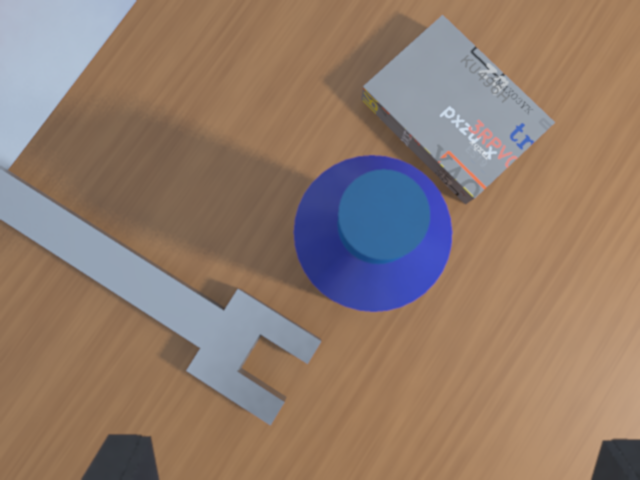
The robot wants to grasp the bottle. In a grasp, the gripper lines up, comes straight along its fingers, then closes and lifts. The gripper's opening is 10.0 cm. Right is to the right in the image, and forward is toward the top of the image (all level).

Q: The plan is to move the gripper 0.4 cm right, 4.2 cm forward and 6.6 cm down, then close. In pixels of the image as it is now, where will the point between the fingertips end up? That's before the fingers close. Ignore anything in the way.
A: (365, 287)

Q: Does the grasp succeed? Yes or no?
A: No

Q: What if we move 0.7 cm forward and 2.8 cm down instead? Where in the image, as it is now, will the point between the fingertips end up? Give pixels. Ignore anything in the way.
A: (363, 406)
